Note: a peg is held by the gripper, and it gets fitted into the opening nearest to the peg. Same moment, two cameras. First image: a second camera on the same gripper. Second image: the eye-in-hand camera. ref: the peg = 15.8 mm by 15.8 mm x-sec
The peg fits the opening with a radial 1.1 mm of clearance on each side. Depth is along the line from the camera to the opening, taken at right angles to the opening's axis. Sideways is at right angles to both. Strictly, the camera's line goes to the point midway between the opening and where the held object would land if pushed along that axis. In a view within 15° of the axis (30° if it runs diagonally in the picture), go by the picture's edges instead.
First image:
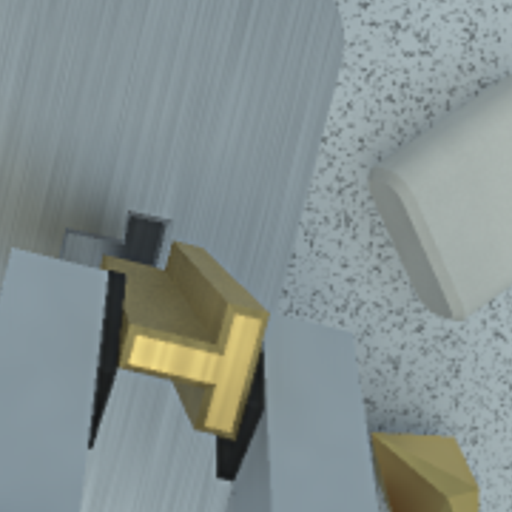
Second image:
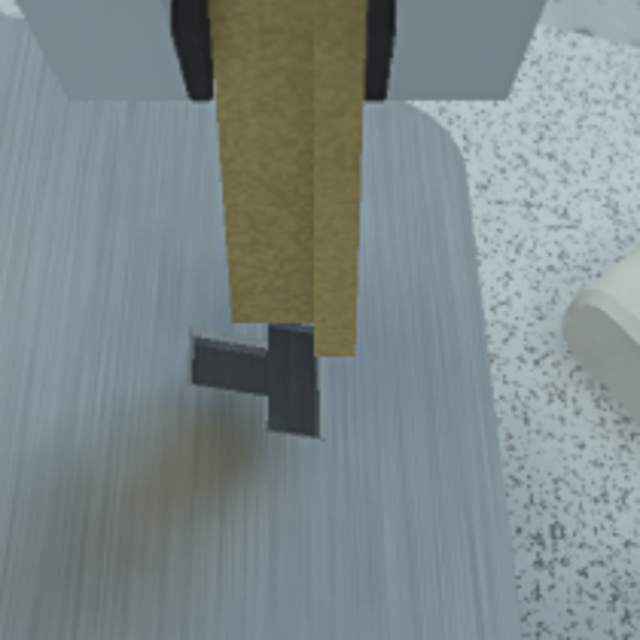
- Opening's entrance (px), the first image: (111, 264)
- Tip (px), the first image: (144, 280)
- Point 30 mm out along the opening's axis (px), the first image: (176, 300)
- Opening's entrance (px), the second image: (258, 366)
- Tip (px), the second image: (293, 309)
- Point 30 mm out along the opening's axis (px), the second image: (324, 233)
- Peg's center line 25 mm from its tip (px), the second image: (291, 183)
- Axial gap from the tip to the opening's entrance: 13.9 mm
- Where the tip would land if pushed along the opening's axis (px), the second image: (264, 367)
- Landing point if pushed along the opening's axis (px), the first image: (116, 265)
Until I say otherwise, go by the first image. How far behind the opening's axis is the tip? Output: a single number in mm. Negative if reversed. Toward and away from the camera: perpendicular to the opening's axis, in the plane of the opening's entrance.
0.8
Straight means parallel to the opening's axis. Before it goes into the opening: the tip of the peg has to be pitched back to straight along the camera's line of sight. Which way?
Toward the lens
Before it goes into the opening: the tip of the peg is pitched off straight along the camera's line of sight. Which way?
Away from the lens
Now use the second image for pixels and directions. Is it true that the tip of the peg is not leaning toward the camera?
Yes
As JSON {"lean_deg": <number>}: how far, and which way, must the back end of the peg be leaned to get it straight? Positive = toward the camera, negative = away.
{"lean_deg": -6}
